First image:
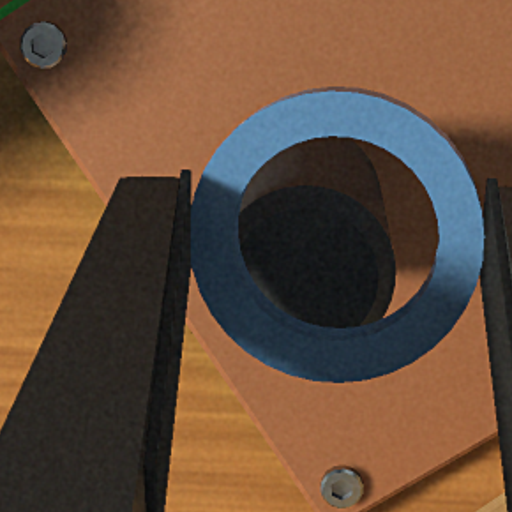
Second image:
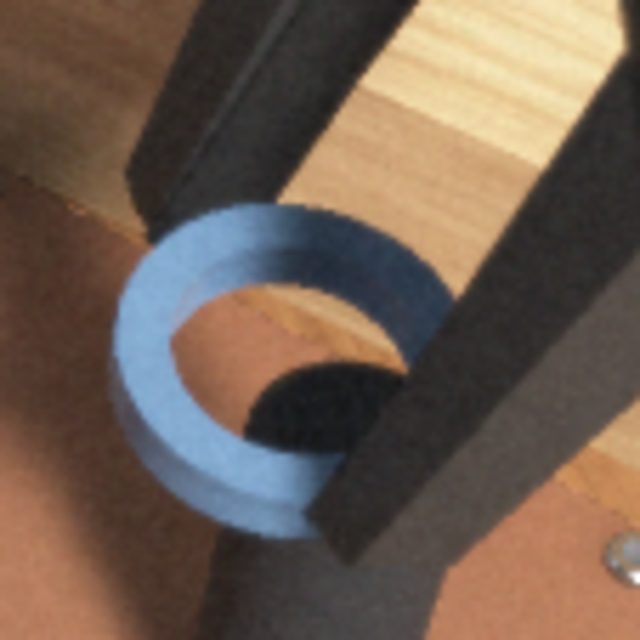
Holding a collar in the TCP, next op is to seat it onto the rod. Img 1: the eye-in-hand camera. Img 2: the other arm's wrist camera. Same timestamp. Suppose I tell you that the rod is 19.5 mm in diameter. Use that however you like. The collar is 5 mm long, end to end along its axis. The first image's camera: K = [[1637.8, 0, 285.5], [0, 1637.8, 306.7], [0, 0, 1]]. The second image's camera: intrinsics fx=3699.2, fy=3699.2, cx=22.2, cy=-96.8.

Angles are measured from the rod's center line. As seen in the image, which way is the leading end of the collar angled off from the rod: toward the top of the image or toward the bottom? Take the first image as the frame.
bottom
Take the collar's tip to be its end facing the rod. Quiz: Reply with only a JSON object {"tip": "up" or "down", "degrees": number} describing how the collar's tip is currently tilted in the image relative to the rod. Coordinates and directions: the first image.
{"tip": "down", "degrees": 3}
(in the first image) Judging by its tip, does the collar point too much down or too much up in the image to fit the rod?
down
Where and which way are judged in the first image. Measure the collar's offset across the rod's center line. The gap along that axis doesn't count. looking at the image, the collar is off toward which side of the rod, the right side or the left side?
the right side
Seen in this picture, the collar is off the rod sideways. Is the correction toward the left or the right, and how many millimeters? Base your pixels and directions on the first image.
Toward the left, 3.3 mm
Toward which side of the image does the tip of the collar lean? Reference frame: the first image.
Right
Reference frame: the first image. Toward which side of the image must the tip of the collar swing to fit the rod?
Left
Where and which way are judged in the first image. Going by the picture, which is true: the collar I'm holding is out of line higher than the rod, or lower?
higher
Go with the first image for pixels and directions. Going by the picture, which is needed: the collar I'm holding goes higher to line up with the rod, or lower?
lower
